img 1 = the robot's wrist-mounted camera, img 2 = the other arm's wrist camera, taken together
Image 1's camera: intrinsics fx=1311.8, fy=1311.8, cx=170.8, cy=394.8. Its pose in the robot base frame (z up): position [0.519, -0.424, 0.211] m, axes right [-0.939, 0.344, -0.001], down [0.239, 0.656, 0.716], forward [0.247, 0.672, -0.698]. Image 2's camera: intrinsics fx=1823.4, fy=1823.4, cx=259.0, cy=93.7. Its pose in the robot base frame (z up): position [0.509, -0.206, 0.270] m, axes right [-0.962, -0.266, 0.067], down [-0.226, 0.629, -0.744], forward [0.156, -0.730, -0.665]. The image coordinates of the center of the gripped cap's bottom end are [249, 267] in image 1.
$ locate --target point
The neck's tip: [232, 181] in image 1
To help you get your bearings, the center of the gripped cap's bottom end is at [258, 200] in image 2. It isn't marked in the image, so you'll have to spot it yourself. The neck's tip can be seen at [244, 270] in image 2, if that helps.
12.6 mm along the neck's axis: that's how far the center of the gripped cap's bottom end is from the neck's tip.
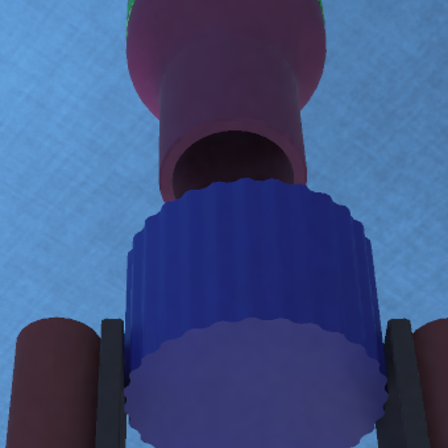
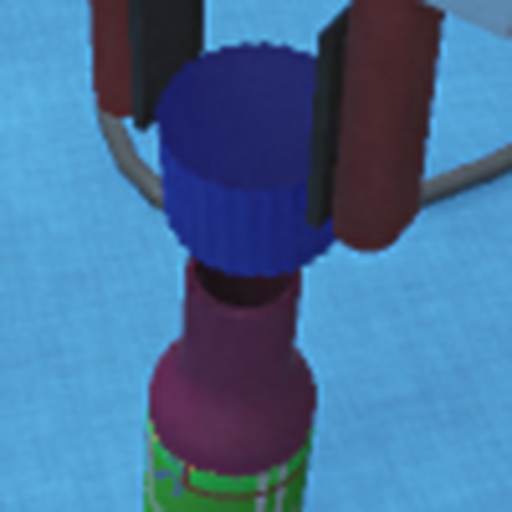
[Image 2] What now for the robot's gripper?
Tilt the gripped cap's rear end 4° to the right and 7° away from the viewer, pivoting on its leading end. Move the gripped cap 0.9 mm to the left. Then guide it straight on.

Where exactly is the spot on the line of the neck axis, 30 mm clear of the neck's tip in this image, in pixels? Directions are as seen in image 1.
[244, 409]

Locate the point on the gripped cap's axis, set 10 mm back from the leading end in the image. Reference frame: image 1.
[253, 355]

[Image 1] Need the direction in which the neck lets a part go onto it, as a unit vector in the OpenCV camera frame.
[0.00, -0.72, 0.70]

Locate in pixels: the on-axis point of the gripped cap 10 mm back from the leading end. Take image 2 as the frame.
[257, 143]

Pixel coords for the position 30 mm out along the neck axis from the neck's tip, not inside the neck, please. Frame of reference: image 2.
[261, 82]

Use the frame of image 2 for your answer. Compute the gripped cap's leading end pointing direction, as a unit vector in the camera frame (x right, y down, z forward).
[0.01, 0.67, 0.74]

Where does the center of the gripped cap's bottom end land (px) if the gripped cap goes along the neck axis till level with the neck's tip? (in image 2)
[251, 274]

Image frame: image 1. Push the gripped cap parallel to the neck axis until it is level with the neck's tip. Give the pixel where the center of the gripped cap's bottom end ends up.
[244, 181]

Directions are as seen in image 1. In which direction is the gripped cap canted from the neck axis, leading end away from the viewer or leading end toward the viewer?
toward
